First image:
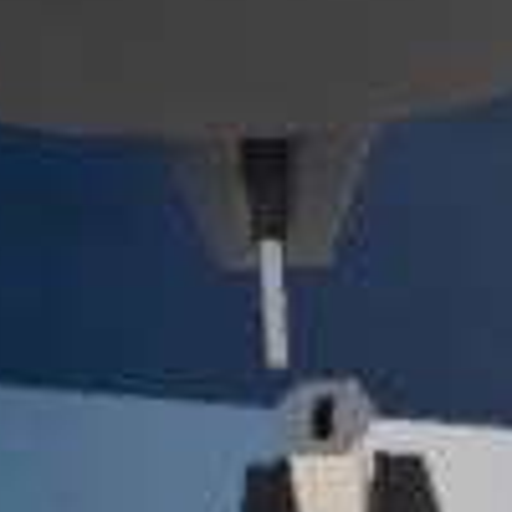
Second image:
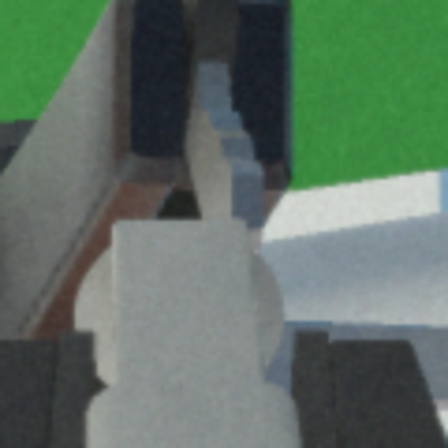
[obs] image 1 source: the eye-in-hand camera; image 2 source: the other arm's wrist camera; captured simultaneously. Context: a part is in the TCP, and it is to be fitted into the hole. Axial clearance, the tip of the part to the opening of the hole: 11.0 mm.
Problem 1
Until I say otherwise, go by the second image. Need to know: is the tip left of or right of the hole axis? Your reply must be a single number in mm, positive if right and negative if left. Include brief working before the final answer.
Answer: Tip at (245, 243), hole at (179, 318)
Gap along the axis ≈ 11.0 mm
Pushed straight in, it lands at (253, 318)
Its miss has a component of 73.8 px right
Scale that way ≈ 14.73 px/mm
Offset = 73.8 / 14.73 = 5.0 mm
Answer: 5.0
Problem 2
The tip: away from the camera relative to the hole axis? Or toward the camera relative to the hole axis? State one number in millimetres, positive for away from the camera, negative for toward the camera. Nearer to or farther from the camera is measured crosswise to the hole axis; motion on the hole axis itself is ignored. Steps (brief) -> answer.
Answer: The second image: tip at (245, 243), hole at (179, 318)
The first image: tip at (276, 360), hole at (323, 417)
Let g be the gap along the axis, d the offset away from the second image's camera, and s the offset to the right in the second image
s ≈ 5.0 mm
In the second image it looks 5.1 mm out along the axis: 0.48 g - 0.87 d + 0.03 s = 5.1
In the first image it looks 8.5 mm out along the axis: 0.73 g - 0.66 d + 0.16 s = 8.5
Solving: g = 10.8 mm, d = 0.3 mm
Answer: 0.3
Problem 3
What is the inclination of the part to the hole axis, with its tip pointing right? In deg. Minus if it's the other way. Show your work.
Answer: Tip at (245, 243)
30 mm back along its center line: (196, 62)
If it were straight, that would be at (225, 78)
The difference has a component of 27.6 px left
At about 12.11 px/mm, that's 27.6 / 12.11 = 2.3 mm
Its back end leans asin(2.3 / 30) = 4° that way, so its tip points right
Answer: 4
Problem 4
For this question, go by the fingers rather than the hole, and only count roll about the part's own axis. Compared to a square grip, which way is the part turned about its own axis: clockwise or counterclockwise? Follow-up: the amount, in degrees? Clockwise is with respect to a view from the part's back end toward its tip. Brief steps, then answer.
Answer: Across its tip, its midline runs from (228, 242) to (261, 244)
Square in the fingers, that would run from (228, 243) to (261, 244)
So it's rolled about 2° counterclockwise
Answer: counterclockwise, 2°
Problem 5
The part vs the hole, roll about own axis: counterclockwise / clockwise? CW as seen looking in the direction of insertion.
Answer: counterclockwise
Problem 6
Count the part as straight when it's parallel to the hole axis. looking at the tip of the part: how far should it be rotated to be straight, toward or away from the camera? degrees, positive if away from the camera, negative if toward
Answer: -3°
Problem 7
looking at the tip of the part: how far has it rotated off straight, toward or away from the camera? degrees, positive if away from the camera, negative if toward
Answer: +3°
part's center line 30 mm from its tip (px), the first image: (264, 168)
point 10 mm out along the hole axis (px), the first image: (314, 363)
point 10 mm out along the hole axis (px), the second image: (175, 251)
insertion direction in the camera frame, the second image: [0.04, 0.50, -0.86]
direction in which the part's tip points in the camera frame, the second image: [0.12, 0.54, -0.83]
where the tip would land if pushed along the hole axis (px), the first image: (287, 419)
